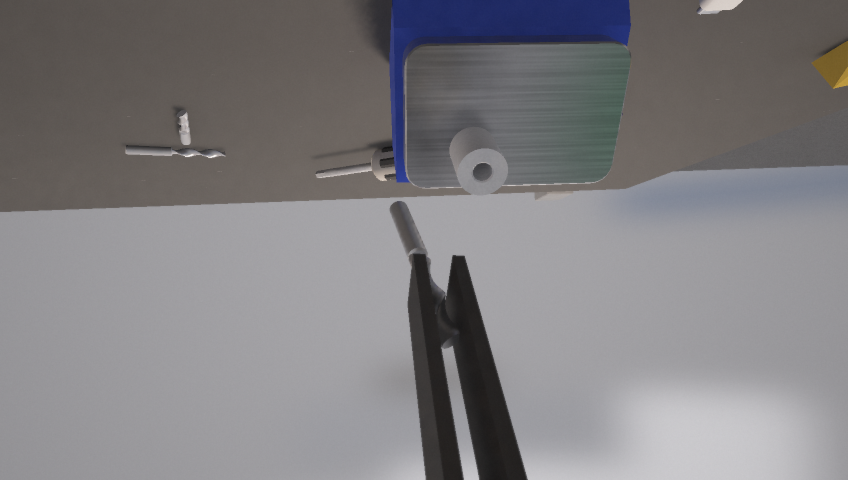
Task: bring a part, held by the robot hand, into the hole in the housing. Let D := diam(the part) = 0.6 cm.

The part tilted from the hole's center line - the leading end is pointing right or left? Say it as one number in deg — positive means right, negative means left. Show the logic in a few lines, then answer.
Leading end at (398, 208)
50 mm back along its center line: (438, 305)
If it were straight, that would be at (408, 300)
The difference has a component of 26.9 px right
At about 3.96 px/mm, that's 26.9 / 3.96 = 6.8 mm
Its tail end leans asin(6.8 / 50) = 8° that way, so its leading end points left
=> -8

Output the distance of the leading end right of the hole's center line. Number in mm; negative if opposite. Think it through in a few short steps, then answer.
Leading end at (398, 208), hole at (482, 172)
Gap along the axis ≈ 1.7 mm
Pushed straight in, it lands at (397, 205)
Its miss has a component of 90.5 px left
Scale that way ≈ 3.08 px/mm
Offset = 90.5 / 3.08 = 29.4 mm
=> -29.4

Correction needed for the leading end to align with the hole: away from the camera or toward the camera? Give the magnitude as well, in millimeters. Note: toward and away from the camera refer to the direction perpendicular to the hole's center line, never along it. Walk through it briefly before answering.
Leading end at (398, 208), hole at (482, 172)
Gap along the axis ≈ 1.7 mm
Pushed straight in, it lands at (397, 205)
Its miss has a component of 10.5 px away from the camera
Scale that way ≈ 2.75 px/mm
Offset = 10.5 / 2.75 = 3.8 mm
=> 3.8 mm toward

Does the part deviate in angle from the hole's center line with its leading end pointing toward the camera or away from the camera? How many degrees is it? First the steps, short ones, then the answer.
If it were straight, the part would be seen about 28° from end-on
It's seen about 32° from end-on
Its tail end leans 32 - 28 = 4° away from the camera, so its leading end points toward the camera
=> 4° toward

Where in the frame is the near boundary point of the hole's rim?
(480, 163)

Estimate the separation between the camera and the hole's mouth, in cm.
18.5 cm

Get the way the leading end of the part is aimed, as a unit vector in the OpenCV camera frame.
[-0.24, -0.53, 0.82]

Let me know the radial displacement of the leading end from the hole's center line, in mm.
29.7
